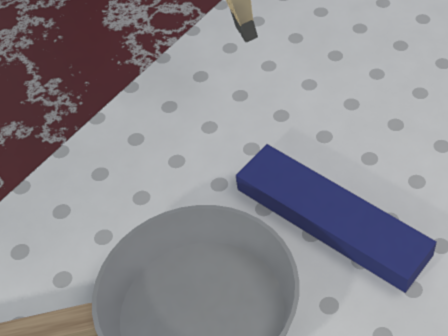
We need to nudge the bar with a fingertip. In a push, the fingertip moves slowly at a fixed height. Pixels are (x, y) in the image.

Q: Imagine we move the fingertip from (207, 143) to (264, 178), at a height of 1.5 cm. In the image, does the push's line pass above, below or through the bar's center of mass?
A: Through it

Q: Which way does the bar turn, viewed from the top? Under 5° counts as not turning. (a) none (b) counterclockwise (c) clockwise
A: a
